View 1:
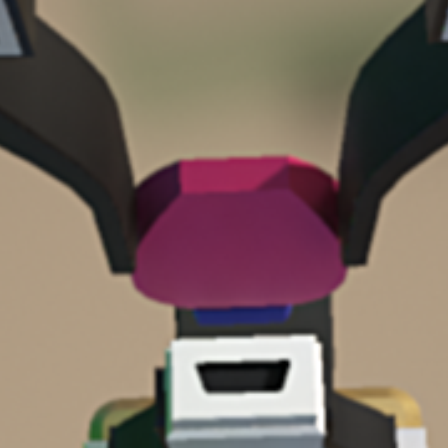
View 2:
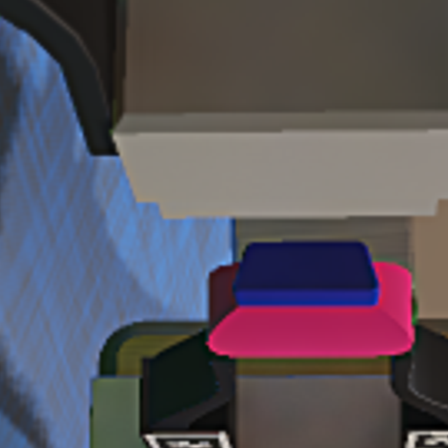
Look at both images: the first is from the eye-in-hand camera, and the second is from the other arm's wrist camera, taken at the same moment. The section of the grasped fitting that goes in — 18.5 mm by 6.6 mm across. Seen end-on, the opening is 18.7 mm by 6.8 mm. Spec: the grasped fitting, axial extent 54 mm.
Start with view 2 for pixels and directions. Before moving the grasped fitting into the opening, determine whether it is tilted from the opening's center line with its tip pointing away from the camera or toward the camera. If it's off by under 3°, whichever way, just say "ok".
Toward
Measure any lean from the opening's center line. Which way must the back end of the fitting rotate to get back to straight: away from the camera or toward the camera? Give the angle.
Toward the camera, 7°
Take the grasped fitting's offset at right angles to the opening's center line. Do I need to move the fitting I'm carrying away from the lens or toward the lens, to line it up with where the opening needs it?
I need to move it away from the lens.
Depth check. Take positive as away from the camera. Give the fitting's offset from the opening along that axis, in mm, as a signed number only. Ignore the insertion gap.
-2.8
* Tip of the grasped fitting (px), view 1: [241, 305]
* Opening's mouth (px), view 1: [243, 376]
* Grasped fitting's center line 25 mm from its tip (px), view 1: [238, 256]
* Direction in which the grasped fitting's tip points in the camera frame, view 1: [0.01, 0.12, 0.99]
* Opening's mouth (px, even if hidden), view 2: [298, 146]
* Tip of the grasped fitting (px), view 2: [305, 265]
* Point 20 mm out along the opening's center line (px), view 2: [304, 220]
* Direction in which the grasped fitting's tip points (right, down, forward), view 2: [-0.01, -0.11, -0.99]
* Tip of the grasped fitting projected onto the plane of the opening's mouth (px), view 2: [298, 171]
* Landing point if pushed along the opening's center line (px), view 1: [243, 362]
